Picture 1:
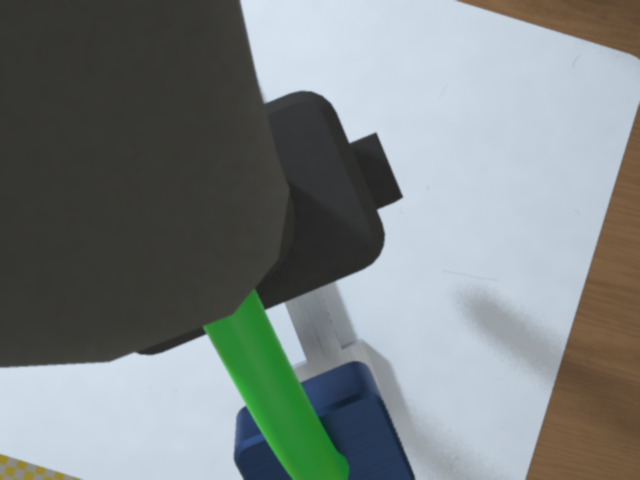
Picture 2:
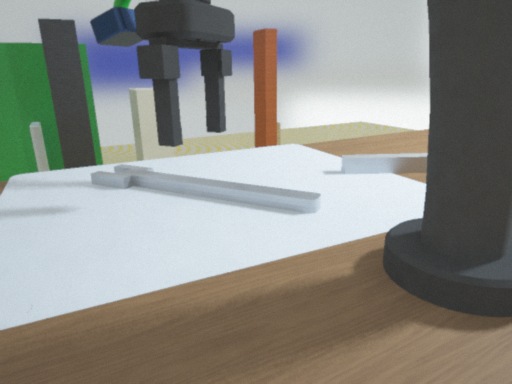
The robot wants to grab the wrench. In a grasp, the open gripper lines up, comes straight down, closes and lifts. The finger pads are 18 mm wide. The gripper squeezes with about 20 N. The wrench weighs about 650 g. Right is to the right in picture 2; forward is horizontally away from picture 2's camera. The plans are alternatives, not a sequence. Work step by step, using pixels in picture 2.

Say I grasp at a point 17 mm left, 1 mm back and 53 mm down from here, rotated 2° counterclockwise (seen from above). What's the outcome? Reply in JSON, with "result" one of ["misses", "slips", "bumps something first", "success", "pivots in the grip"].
Open fingertips: (163, 197) and (200, 178)
Their height above the table: 5 mm
Way in: clear.
The fingers overlap it by 8 mm from their tips.
Width at the pads: 21 mm
Once gripped, the pads press on it head-on.
Weight: about 650 g
Center of mass: (188, 185), 5 mm horizontally from the middle of where it's gripped
The pads can hold that.
Answer: {"result": "success"}

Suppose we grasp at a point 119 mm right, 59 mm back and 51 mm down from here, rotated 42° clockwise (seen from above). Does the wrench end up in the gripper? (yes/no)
Open fingertips: (285, 209) and (351, 197)
Their height above the table: 6 mm
Way in: clear.
The fingers overlap it by 7 mm from their tips.
They meet a corner or a slope.
That's too steep for friction to hold.
Answer: no
